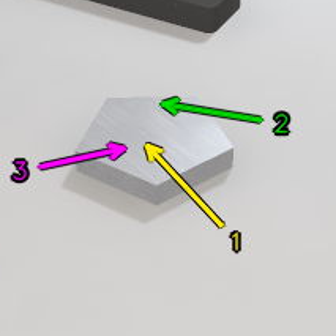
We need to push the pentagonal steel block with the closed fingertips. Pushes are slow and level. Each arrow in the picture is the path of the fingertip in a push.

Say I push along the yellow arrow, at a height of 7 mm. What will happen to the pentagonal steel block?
It slides, and turns clockwise by about 20° (seen from above).
